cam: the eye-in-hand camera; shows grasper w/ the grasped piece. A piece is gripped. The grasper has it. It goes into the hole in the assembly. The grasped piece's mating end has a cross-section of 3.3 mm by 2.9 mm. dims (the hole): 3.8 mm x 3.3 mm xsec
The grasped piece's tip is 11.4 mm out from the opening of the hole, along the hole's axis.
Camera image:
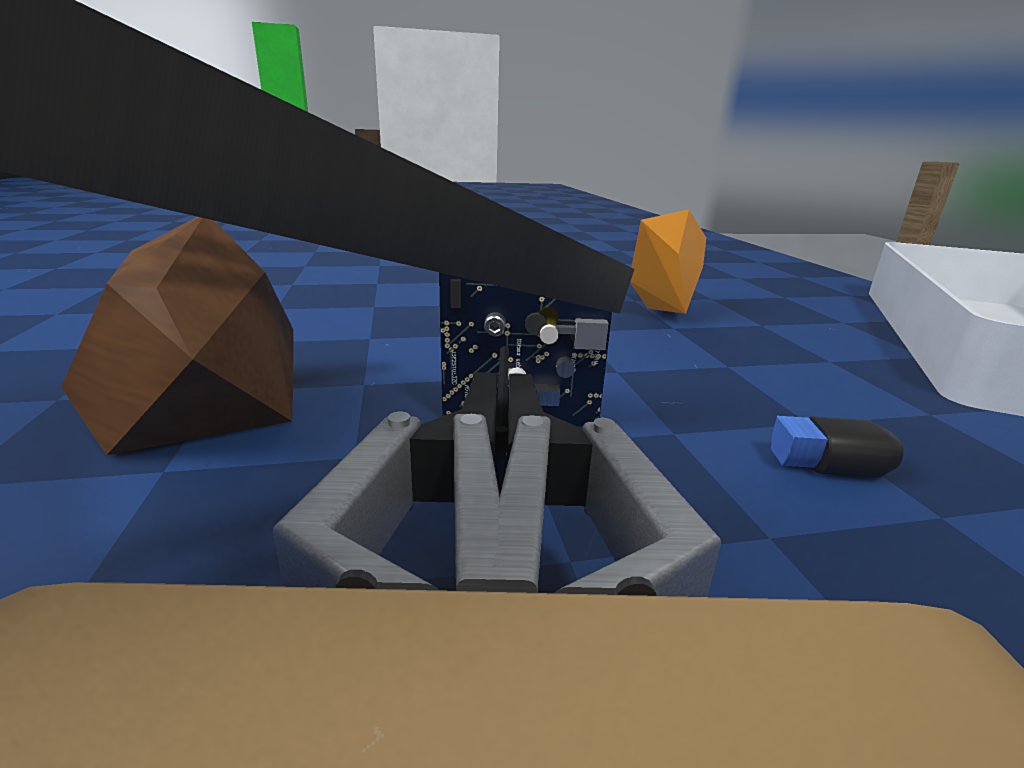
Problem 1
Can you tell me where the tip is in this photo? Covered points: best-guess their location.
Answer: [504, 350]
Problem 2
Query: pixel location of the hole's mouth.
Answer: [494, 326]
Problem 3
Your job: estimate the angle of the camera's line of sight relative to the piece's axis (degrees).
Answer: 23 degrees
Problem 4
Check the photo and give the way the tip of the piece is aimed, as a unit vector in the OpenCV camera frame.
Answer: [0.00, -0.45, 0.89]
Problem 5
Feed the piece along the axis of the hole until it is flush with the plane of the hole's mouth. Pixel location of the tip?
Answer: [506, 338]
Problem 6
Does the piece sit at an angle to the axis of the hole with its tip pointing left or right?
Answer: Left
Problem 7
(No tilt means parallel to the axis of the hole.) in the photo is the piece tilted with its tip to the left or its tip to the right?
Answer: left
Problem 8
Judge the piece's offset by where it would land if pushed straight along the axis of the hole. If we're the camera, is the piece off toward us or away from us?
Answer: away from us
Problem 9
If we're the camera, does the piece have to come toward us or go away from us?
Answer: toward us
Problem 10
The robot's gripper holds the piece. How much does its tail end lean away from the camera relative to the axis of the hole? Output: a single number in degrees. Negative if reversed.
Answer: 1
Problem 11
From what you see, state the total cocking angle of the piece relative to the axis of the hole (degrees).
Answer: 3 degrees
